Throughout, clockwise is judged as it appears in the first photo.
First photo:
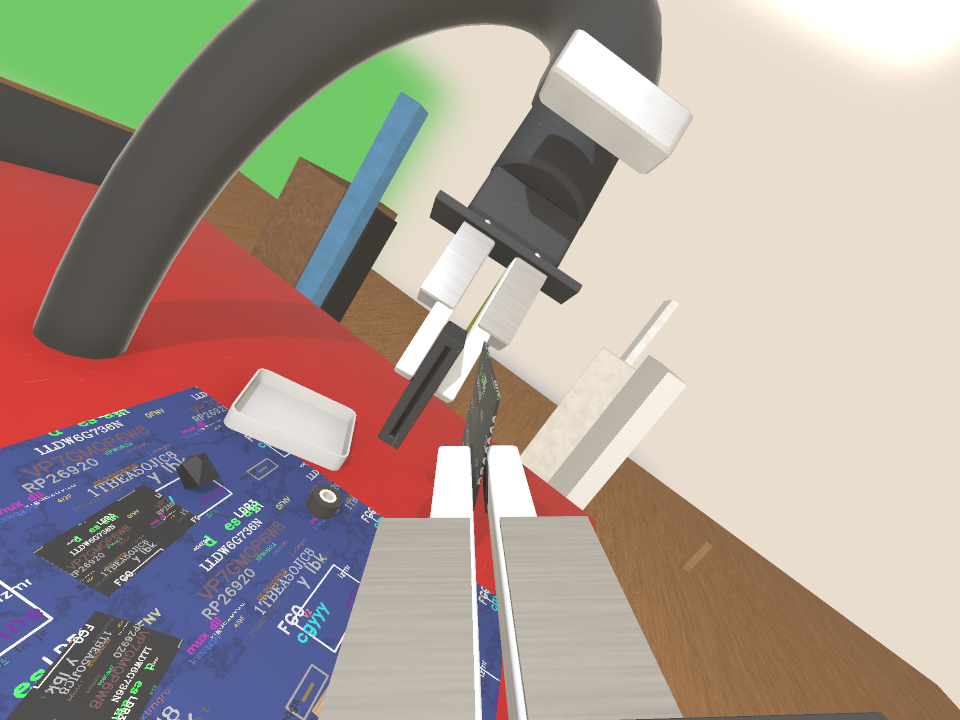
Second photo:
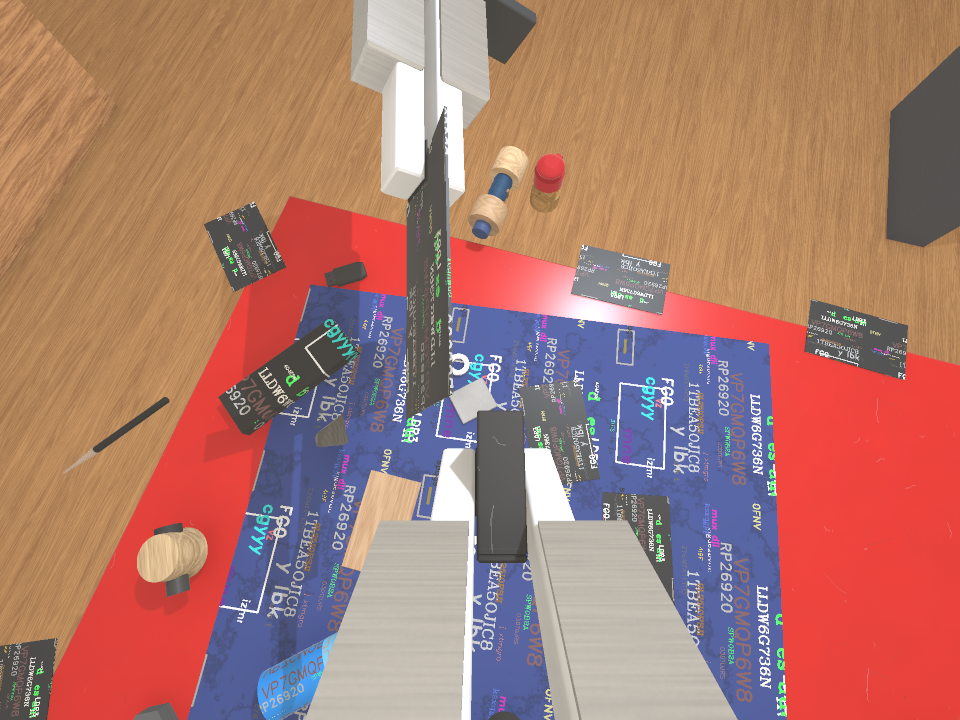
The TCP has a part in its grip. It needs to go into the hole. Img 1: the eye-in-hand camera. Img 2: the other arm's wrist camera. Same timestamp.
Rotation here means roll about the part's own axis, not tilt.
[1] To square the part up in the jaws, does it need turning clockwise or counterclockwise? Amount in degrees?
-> Counterclockwise, 11°
